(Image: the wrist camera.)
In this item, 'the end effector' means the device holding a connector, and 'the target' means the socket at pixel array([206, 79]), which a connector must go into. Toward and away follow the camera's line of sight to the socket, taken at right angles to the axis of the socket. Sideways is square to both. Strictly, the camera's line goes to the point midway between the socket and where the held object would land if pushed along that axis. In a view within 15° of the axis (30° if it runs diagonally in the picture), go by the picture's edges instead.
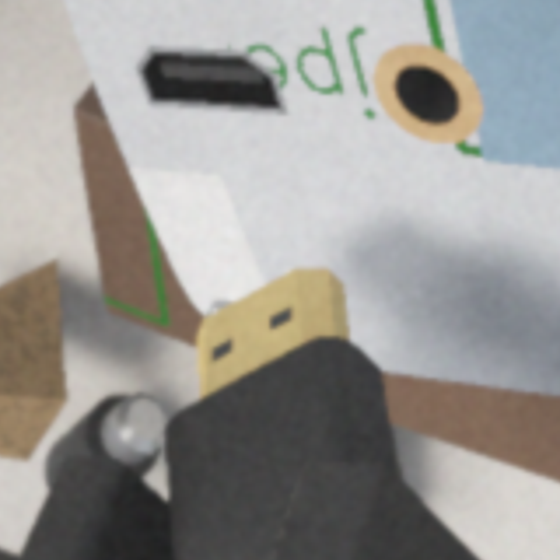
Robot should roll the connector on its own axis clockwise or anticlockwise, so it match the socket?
clockwise
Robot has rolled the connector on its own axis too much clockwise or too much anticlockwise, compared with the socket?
anticlockwise
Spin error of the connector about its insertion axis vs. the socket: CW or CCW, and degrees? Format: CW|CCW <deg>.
CCW 13.1
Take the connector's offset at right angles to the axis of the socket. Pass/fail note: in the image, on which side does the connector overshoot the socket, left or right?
Right
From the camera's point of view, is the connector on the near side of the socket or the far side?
The far side.
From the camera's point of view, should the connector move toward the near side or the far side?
Toward the near side.
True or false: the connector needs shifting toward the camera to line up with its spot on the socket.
True
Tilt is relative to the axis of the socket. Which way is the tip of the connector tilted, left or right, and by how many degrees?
Left, 26.7 degrees
